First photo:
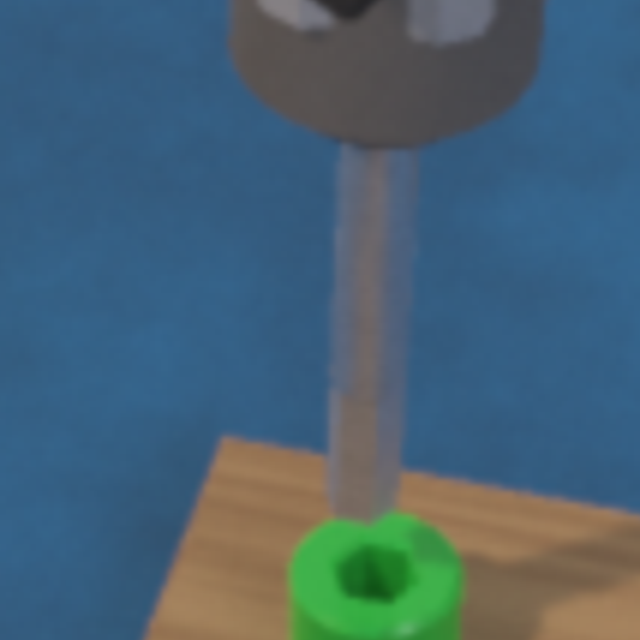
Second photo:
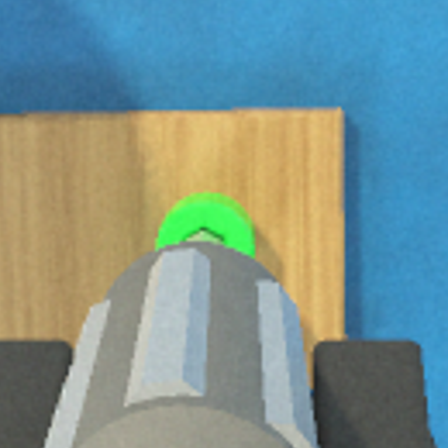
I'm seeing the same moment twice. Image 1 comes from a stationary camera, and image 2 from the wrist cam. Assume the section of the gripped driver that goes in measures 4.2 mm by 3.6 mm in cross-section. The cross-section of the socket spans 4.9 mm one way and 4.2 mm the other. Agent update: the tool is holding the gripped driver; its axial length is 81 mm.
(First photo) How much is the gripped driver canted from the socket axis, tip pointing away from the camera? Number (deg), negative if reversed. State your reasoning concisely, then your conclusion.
If it were straight, the gripped driver would be seen about 43° from end-on
It's seen about 45° from end-on
Its rear end leans 45 - 43 = 2° away from the camera, so its tip points toward the camera
So: -2
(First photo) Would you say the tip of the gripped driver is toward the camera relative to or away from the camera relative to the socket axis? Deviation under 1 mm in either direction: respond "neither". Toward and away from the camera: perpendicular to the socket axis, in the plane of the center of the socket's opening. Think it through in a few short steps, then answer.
Tip at (361, 503), socket at (377, 568)
Gap along the axis ≈ 5.1 mm
Pushed straight in, it lands at (360, 565)
Its miss has a component of 3.3 px away from the camera
Scale that way ≈ 13.02 px/mm
Offset = 3.3 / 13.02 = 0.3 mm
So: neither
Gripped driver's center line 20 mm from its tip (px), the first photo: (375, 239)
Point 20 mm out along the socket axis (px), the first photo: (383, 317)
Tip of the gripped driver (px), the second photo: (202, 251)
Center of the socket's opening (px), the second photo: (204, 250)
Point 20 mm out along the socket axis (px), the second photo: (195, 295)
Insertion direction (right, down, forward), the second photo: [0.04, -0.10, 0.99]
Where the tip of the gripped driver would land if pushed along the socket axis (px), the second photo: (205, 241)
